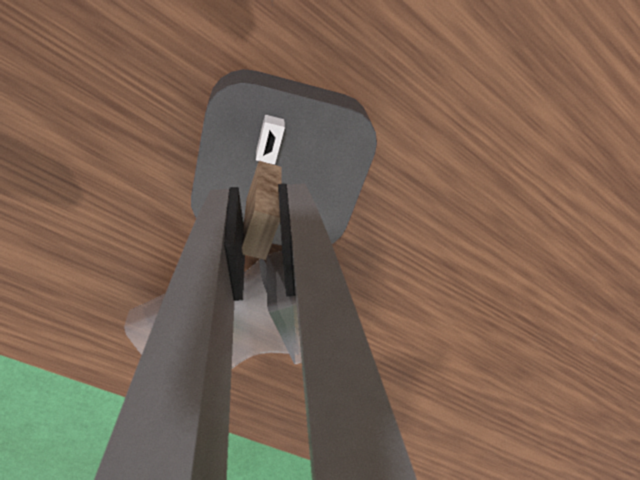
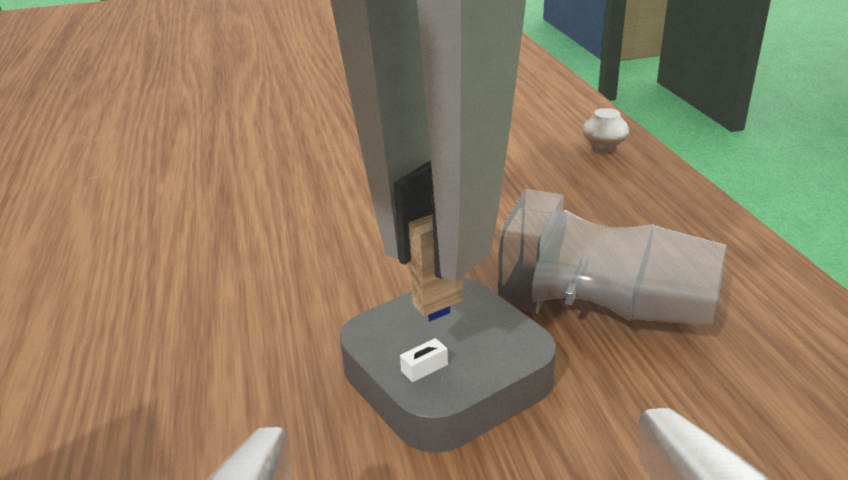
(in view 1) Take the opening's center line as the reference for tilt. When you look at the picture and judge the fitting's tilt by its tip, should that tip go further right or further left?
The tip should go further left.
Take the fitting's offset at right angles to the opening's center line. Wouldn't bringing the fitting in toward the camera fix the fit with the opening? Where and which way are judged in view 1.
Yes
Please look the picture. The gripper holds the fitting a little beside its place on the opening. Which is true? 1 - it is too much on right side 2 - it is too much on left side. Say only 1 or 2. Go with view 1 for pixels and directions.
2
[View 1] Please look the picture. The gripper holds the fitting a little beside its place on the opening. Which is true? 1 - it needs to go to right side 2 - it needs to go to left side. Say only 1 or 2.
1
